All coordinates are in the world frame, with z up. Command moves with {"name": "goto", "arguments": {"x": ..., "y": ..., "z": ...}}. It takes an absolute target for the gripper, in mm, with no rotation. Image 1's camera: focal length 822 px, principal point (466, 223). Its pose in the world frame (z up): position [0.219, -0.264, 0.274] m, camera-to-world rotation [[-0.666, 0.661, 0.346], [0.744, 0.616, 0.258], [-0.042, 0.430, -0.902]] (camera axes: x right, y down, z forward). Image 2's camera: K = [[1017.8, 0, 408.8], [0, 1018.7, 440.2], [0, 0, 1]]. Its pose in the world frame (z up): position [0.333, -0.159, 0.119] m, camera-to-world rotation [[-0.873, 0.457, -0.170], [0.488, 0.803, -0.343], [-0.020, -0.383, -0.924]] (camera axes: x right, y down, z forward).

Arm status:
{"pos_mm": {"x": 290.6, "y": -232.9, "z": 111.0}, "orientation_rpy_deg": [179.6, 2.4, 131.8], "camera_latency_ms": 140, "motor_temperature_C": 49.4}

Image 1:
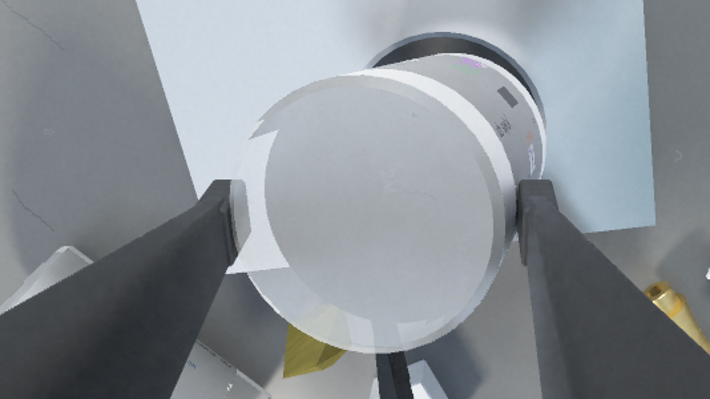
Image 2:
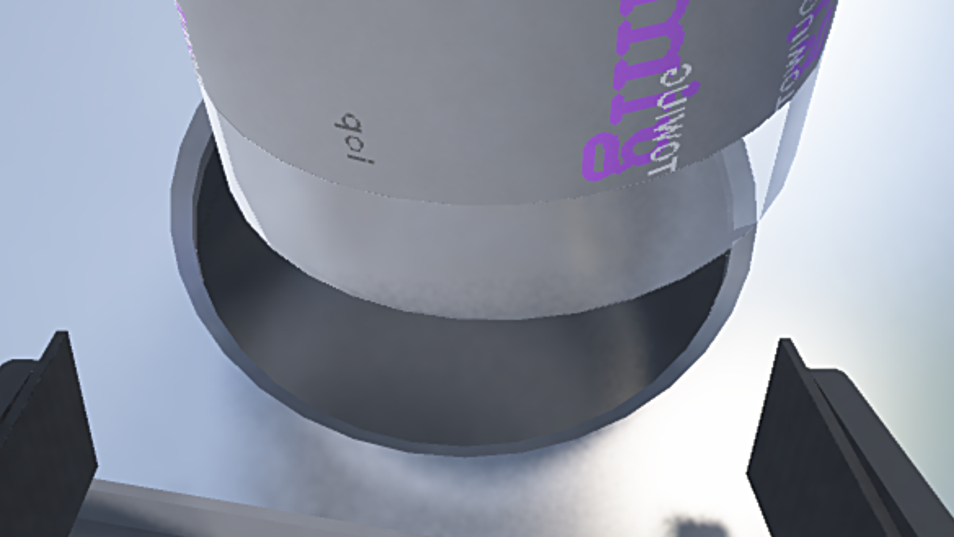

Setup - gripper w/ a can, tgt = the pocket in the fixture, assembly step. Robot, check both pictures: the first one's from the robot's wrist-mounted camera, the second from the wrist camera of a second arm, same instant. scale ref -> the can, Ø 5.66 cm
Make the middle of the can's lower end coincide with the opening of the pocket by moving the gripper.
{"name": "goto", "arguments": {"x": 293.4, "y": -235.8, "z": 99.6}}

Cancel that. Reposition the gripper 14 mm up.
{"name": "goto", "arguments": {"x": 290.6, "y": -232.9, "z": 125.0}}
